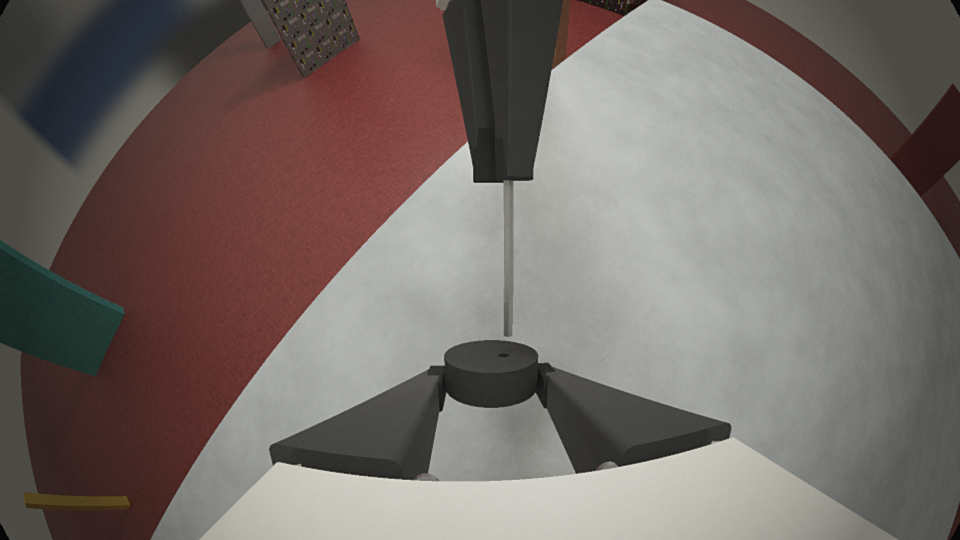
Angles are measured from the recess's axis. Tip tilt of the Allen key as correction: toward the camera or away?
As correction, the tip should be tilted 6° toward the camera.
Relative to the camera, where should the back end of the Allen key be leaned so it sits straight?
Away from the camera
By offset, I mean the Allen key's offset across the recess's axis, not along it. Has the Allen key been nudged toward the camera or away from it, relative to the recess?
Away from it
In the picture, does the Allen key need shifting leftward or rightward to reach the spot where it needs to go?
It needs shifting leftward.
